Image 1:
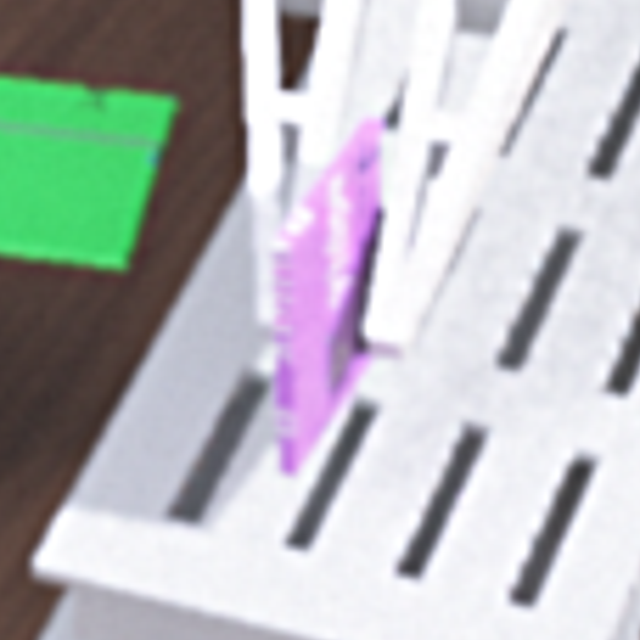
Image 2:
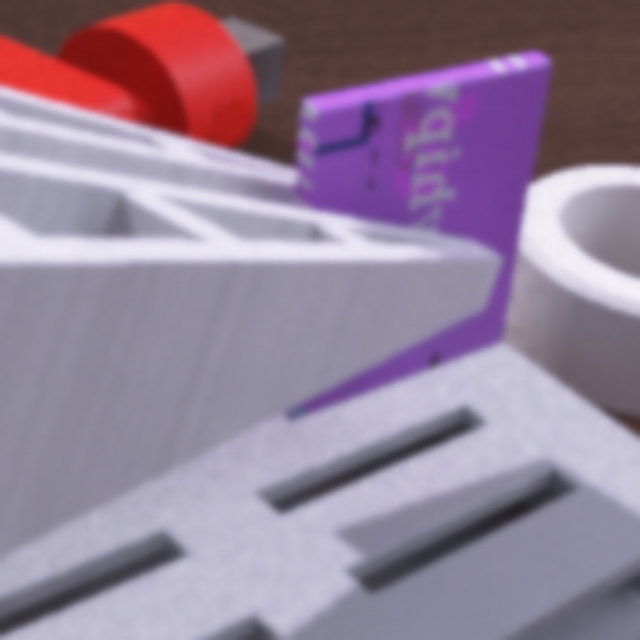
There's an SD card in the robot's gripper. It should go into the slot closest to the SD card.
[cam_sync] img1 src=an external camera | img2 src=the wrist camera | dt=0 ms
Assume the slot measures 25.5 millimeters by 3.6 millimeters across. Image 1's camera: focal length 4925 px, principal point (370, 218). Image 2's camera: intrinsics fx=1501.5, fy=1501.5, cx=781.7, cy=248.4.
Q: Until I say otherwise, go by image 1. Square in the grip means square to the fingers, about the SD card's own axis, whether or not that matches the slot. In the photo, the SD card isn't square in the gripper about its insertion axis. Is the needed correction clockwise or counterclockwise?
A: Counterclockwise

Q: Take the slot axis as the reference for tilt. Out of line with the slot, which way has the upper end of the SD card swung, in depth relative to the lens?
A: Away from the lens

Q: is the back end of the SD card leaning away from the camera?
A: yes

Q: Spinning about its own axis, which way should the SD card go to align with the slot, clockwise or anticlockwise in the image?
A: It should go anticlockwise.
